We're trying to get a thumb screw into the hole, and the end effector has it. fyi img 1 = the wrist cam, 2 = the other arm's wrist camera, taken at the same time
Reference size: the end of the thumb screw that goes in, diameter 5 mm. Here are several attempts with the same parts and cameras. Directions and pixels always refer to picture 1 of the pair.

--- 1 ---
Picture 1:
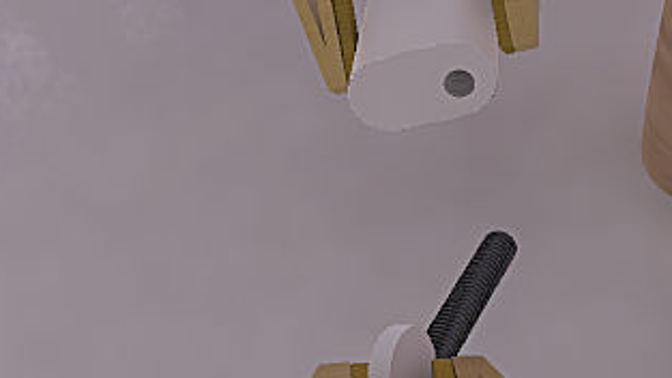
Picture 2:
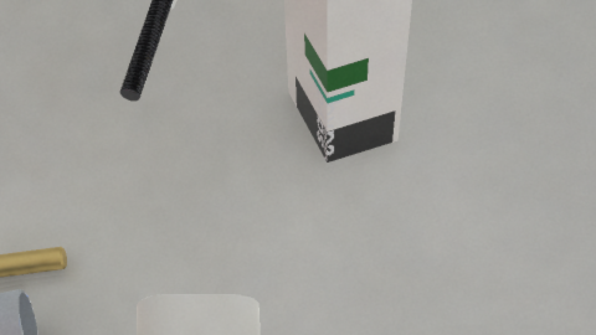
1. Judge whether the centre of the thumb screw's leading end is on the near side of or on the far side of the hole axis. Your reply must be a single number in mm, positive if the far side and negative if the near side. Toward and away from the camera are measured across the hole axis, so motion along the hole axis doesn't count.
-4
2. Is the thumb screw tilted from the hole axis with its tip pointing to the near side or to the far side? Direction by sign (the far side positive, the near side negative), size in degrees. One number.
0

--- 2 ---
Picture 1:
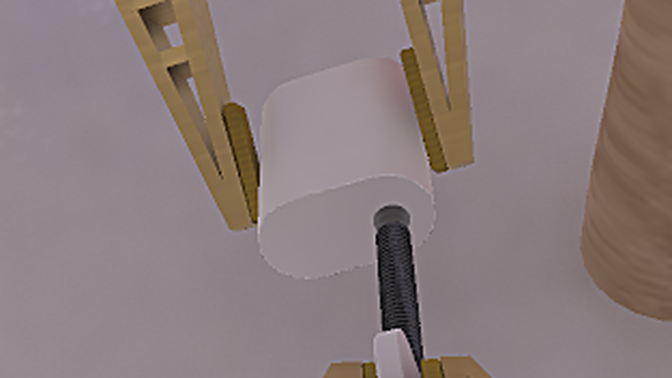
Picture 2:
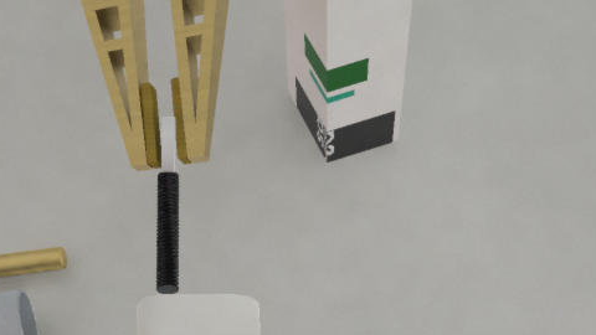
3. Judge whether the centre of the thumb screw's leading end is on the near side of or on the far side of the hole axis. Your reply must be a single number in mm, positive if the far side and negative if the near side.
0
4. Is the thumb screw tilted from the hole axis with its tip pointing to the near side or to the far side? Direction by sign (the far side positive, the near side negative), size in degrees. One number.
0
